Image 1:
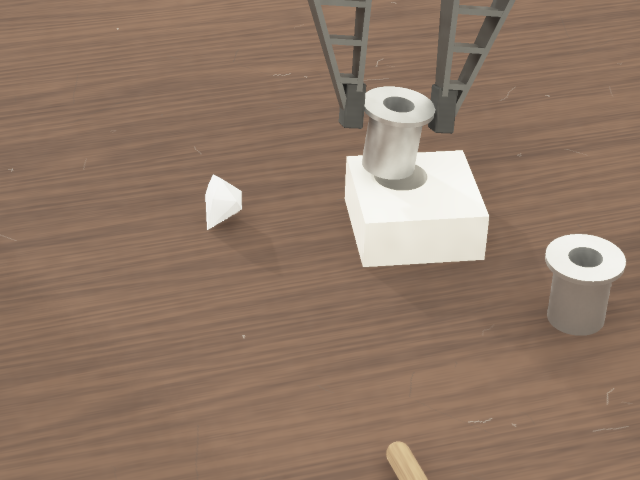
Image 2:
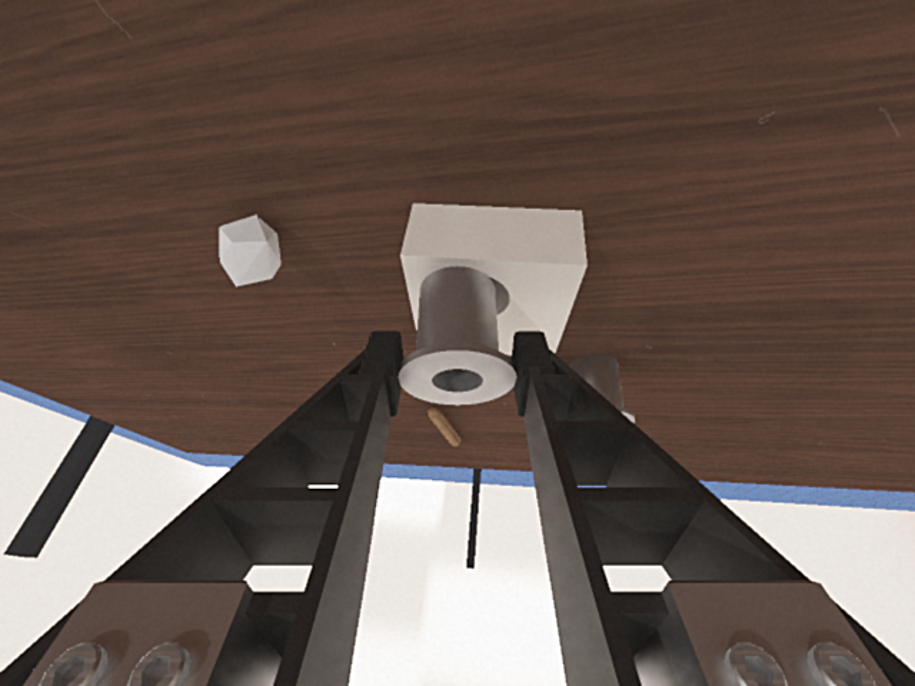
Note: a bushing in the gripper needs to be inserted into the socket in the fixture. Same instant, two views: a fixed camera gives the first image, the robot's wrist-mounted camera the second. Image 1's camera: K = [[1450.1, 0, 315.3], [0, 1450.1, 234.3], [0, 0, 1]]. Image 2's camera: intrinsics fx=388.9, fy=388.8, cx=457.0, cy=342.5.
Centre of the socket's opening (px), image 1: [400, 175]
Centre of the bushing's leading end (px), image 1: [388, 165]
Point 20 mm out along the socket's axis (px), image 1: [403, 131]
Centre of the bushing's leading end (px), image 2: [457, 292]
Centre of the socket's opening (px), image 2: [473, 298]
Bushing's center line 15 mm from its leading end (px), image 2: [457, 337]
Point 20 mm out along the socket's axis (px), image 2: [467, 358]
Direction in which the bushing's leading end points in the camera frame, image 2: [0.00, -0.84, 0.54]
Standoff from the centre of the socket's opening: 0.002 m
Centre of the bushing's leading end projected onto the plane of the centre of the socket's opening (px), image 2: [458, 286]
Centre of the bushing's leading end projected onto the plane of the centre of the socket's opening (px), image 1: [387, 169]

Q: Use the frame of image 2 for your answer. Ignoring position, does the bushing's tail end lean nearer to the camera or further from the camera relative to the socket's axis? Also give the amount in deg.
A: Nearer, 1 deg

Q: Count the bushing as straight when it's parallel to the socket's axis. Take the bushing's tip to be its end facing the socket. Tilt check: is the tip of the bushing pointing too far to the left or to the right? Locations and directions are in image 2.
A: left

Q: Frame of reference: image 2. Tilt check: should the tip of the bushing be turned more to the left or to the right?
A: right

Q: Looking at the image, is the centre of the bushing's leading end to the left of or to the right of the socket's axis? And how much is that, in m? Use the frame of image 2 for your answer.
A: Left, 0.005 m

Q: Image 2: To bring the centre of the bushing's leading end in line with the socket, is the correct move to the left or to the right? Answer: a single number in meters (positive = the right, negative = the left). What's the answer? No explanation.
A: 0.005

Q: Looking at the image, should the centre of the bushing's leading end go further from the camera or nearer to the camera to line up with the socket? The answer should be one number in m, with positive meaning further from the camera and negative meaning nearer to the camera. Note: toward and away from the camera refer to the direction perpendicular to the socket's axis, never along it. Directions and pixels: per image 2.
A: 0.004
